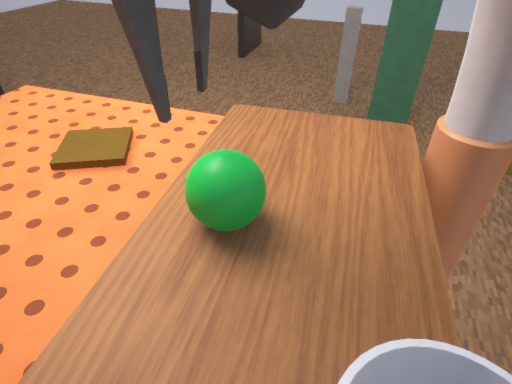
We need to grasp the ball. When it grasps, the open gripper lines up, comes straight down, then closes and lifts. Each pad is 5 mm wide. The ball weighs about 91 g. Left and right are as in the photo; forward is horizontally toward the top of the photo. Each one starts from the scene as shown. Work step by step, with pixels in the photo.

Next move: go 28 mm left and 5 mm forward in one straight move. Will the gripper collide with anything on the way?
Path of the gripper's tip: (185, 104) to (148, 101)
Height above the table: 103 mm to 103 mm
Nothing is in the way.
Answer: No.

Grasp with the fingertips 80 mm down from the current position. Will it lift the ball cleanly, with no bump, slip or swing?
Open fingertips: (182, 210) and (207, 176)
Their height above the table: 23 mm
Way in: clear.
The fingers overlap it by 31 mm from their tips.
They only catch its edge, so the first finger pushes it aside.
Answer: No

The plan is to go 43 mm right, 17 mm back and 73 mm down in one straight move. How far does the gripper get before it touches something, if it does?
Path of the gripper's tip: (185, 104) to (244, 199)
Height above the table: 103 mm to 29 mm
After 57 mm, a finger hits the ball at (238, 153).
Answer: About 57 mm
